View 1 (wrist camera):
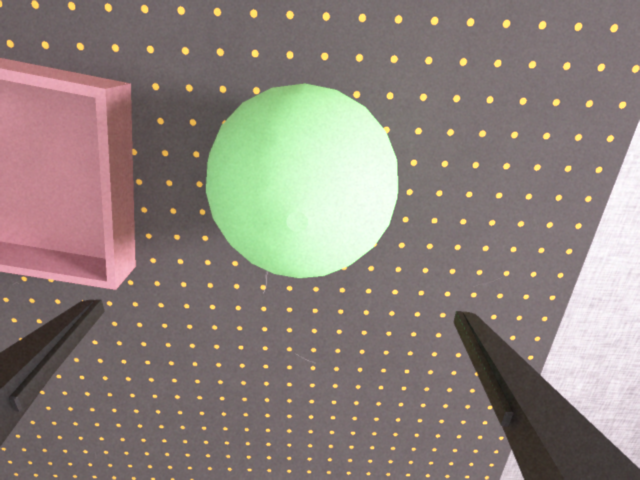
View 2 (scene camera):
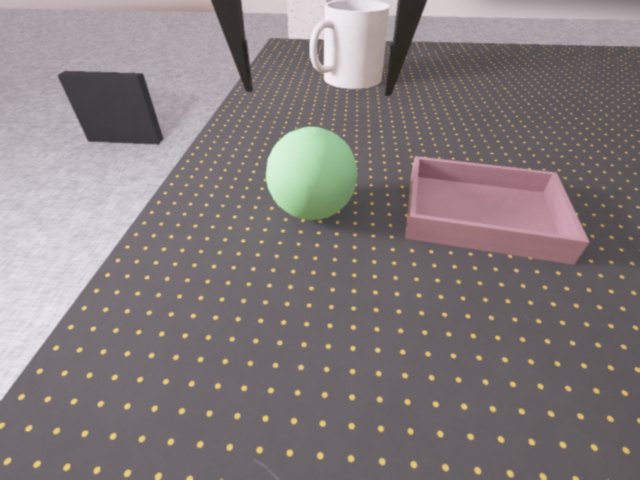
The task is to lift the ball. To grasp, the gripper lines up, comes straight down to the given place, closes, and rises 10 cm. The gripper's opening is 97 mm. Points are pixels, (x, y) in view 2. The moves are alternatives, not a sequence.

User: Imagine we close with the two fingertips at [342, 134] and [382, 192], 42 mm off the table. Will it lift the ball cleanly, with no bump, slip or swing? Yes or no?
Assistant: No

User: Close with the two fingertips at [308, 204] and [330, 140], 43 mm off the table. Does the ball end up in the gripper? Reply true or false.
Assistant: true
